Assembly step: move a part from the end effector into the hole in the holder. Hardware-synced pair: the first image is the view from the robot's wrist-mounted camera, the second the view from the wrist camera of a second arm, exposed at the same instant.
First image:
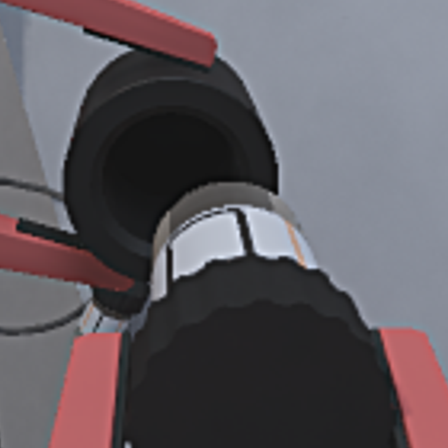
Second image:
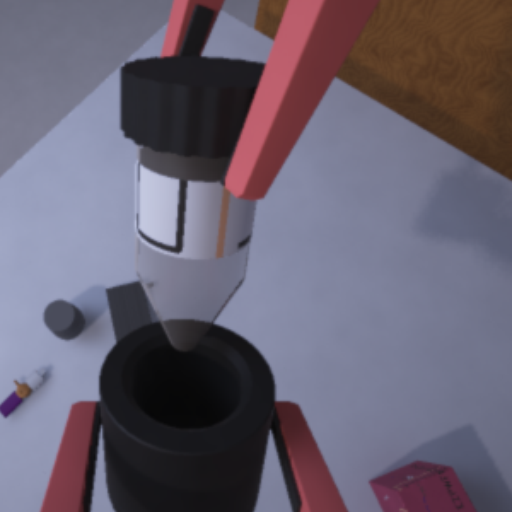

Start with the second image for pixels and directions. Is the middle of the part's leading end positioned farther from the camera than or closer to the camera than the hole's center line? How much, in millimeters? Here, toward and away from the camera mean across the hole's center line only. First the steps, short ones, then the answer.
The second image: leading end at (183, 342), hole at (186, 375)
The first image: leading end at (218, 200), hole at (171, 183)
Let g be the gap along the axis, d the offset away from the second image's camera, and s the offset to the right in the second image
s ≈ -1.0 mm
In the second image it looks 7.9 mm out along the axis: 0.69 g + 0.72 d = 7.9
In the first image it looks 8.8 mm across the axis (right is positive): 0.88 d - 0.47 s = 8.8
Solving: g = 1.6 mm, d = 9.5 mm
=> 9.5 mm farther
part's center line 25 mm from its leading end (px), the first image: (230, 260)
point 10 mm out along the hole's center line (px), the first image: (172, 202)
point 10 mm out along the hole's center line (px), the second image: (187, 343)
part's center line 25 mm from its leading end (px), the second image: (190, 259)
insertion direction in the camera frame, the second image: [0.00, 0.88, 0.48]
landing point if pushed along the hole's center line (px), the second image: (183, 347)
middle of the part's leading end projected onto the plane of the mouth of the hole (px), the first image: (218, 197)
